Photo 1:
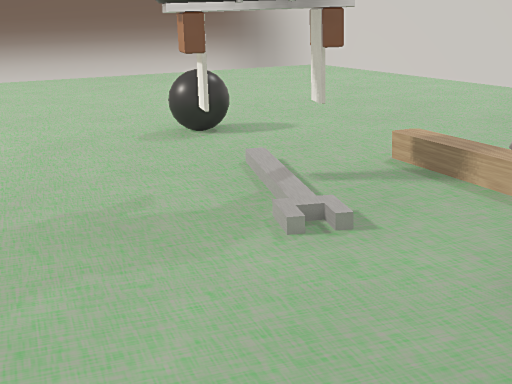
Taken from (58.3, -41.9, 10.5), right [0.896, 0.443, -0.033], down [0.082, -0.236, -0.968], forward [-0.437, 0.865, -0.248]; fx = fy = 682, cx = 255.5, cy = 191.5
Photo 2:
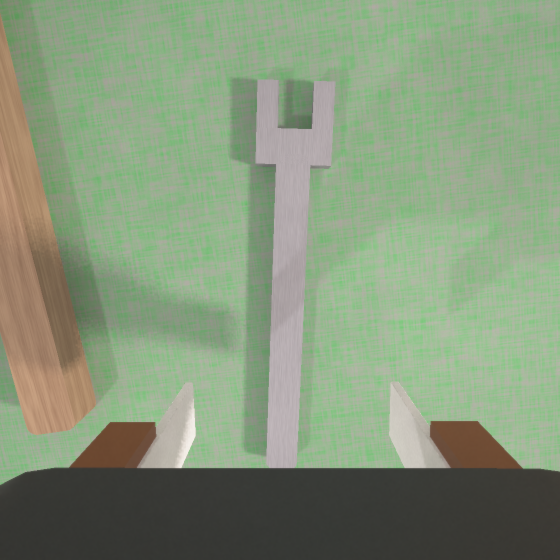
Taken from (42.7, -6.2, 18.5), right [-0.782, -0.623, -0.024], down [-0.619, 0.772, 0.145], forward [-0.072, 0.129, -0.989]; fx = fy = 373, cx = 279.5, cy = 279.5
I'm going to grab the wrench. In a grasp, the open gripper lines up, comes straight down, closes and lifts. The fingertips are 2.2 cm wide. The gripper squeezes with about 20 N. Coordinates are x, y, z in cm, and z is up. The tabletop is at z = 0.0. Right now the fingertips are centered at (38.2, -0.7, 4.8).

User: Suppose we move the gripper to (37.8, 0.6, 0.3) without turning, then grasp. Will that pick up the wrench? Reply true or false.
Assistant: true

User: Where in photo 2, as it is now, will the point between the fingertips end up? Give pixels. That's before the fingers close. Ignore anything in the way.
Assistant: (281, 388)

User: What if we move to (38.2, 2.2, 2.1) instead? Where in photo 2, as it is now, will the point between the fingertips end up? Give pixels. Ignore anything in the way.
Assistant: (253, 424)

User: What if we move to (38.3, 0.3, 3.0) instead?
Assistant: (274, 404)
